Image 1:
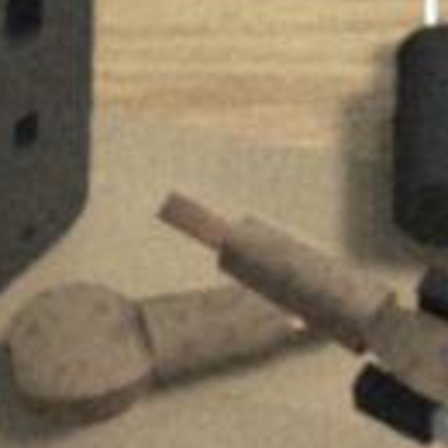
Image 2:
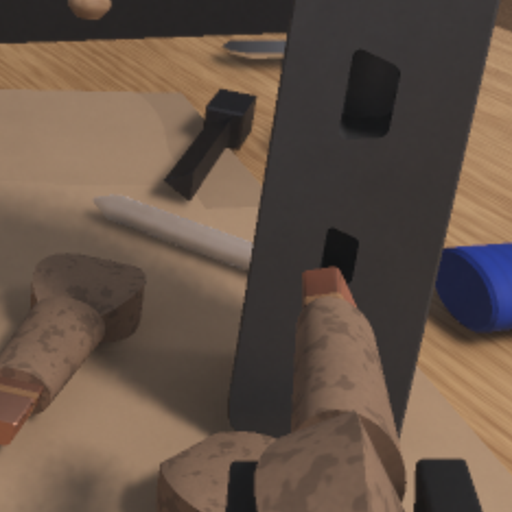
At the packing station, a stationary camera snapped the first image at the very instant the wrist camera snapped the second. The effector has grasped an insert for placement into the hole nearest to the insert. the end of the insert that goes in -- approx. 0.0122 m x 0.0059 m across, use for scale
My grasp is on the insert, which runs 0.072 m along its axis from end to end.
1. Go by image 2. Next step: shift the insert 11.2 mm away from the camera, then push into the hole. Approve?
No. Tilt the insert's rear end 8 deg left, pivoting on its tip. Roll it 32 deg clockwise, as seen from its rear end. Then make that move, and guide it straight in.
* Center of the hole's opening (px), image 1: (26, 133)
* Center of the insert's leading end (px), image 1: (170, 206)
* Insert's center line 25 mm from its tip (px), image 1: (286, 272)
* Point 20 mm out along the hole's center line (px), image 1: (102, 191)
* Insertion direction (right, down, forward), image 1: [-0.75, -0.58, 0.32]
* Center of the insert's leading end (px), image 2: (332, 294)
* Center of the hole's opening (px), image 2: (339, 259)
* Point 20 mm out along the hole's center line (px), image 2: (329, 306)
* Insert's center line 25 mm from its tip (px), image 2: (340, 382)
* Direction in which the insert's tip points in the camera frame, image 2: [-0.03, -0.34, 0.94]
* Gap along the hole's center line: 36.5 mm
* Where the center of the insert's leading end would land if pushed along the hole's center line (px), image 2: (349, 208)
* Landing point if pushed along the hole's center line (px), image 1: (26, 97)

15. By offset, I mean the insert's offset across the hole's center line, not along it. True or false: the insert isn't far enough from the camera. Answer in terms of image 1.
True
